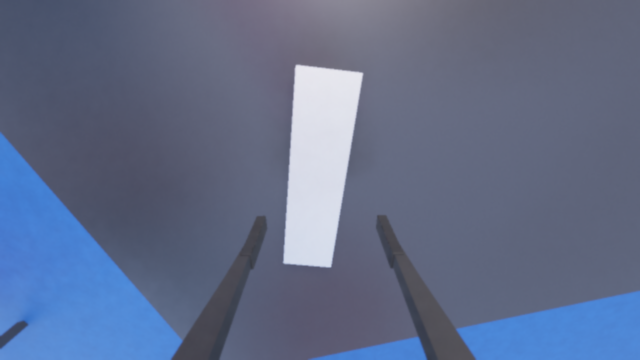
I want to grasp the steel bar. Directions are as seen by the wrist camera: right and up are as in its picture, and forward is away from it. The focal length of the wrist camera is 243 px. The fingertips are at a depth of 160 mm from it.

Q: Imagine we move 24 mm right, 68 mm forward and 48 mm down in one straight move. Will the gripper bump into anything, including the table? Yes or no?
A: Yes

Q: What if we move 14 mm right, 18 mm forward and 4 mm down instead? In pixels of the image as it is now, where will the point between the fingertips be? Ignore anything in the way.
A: [341, 223]
